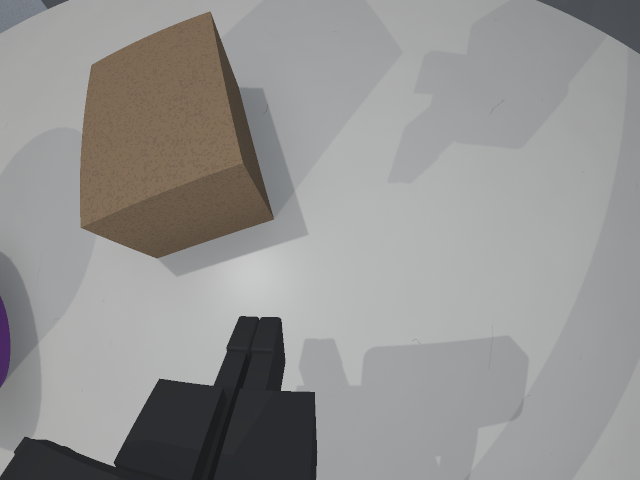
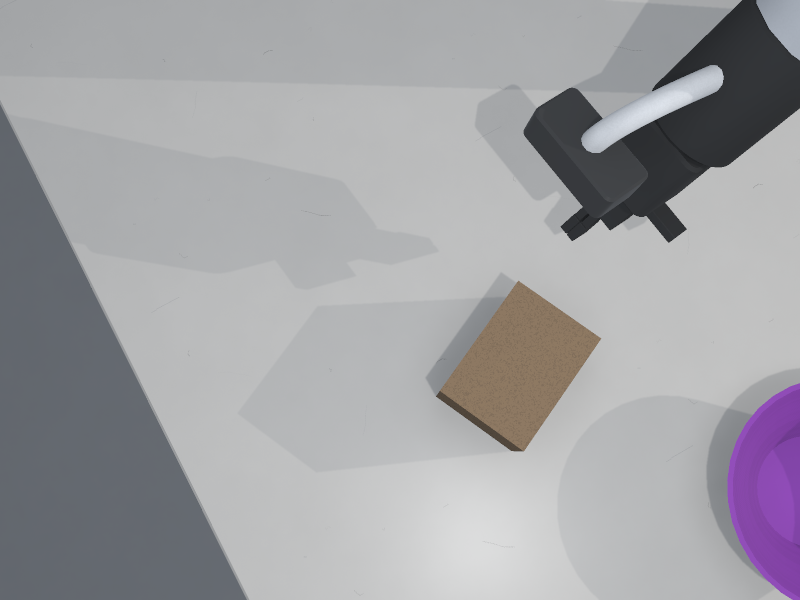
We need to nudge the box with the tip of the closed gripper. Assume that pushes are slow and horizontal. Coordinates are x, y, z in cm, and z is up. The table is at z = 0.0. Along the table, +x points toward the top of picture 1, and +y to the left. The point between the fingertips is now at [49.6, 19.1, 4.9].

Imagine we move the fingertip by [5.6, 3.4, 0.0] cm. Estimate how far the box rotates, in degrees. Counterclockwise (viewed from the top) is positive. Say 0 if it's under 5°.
0

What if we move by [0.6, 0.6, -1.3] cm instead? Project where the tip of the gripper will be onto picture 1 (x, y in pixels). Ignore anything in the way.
[254, 318]

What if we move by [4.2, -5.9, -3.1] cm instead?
[422, 231]
